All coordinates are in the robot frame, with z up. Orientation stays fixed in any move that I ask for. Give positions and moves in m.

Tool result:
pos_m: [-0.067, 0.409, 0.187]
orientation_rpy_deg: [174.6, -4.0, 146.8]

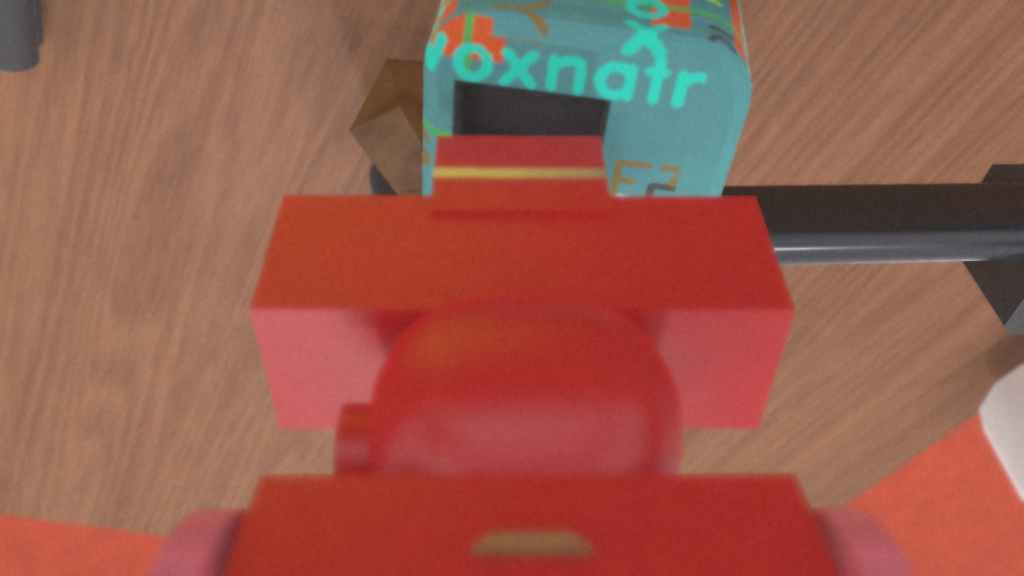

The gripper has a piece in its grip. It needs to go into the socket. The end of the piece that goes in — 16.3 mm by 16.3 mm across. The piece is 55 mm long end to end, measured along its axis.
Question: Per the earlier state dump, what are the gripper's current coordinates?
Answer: [-0.067, 0.409, 0.187]
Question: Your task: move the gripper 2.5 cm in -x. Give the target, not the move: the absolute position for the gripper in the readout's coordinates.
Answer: [-0.092, 0.409, 0.187]
